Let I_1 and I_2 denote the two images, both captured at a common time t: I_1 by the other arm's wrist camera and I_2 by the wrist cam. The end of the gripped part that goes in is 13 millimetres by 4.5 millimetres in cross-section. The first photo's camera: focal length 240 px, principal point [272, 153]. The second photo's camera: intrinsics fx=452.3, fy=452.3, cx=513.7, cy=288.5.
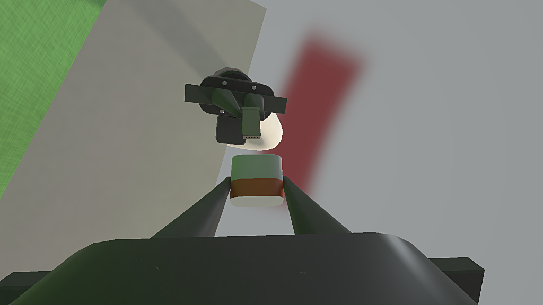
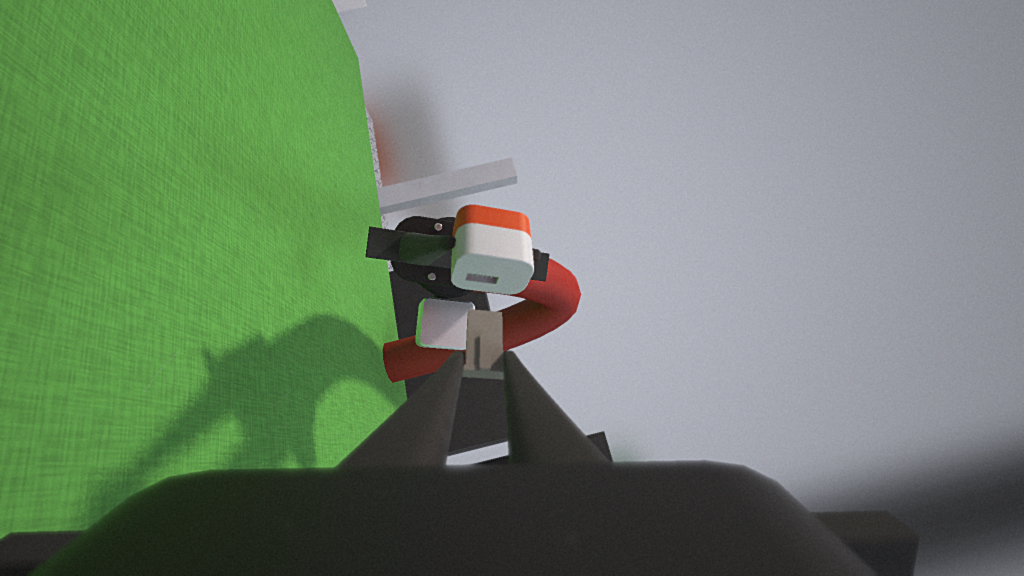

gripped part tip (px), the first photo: [251, 137]
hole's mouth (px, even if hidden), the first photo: [251, 160]
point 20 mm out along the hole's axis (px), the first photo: [251, 134]
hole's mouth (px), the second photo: [482, 278]
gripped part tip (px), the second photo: [484, 313]
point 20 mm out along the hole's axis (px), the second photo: [482, 318]
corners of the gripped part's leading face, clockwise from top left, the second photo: [468, 308], [502, 311], [500, 318], [467, 315]
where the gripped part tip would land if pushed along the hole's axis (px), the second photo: [484, 272]
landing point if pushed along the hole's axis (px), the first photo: [251, 162]
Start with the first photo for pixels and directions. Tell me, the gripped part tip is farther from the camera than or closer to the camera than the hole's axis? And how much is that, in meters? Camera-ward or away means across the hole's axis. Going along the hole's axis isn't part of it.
farther, 0.0046 m
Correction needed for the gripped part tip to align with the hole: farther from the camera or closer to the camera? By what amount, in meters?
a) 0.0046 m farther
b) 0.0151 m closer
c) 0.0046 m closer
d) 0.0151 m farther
c
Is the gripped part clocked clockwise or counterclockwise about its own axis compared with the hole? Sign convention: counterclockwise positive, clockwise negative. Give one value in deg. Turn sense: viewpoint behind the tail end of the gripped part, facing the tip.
6
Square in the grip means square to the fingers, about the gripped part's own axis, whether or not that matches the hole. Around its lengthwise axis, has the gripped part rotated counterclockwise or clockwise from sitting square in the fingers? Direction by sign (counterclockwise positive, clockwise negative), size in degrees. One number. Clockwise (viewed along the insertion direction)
-8
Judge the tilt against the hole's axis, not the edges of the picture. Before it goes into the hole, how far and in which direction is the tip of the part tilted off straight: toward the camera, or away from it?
5° toward the camera
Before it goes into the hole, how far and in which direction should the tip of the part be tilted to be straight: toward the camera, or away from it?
5° away from the camera
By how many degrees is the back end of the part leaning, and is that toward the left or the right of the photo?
2°, toward the left.
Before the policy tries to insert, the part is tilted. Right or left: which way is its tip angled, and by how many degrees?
Right, 2 degrees
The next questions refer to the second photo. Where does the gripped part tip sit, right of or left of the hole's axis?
right
